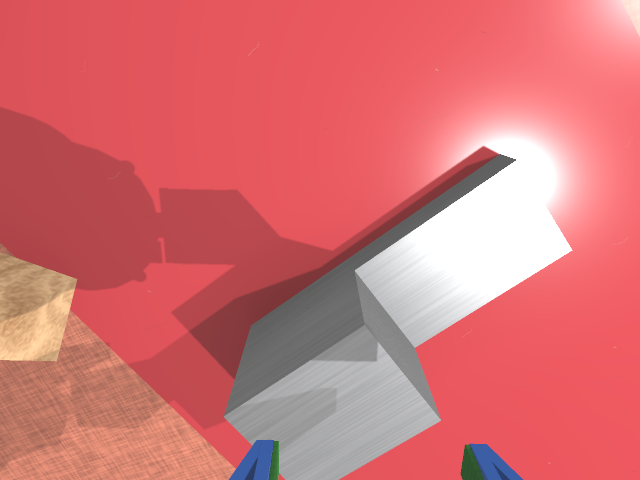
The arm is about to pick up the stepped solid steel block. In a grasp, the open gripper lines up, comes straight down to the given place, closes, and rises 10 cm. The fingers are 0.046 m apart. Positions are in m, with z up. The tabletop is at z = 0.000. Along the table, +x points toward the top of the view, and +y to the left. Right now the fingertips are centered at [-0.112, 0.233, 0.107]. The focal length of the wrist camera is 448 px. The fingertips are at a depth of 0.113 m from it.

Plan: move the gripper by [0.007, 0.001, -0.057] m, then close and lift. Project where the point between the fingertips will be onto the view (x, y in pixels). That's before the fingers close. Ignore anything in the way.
[352, 321]

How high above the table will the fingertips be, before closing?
0.050 m

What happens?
It slips out as the fingers close.
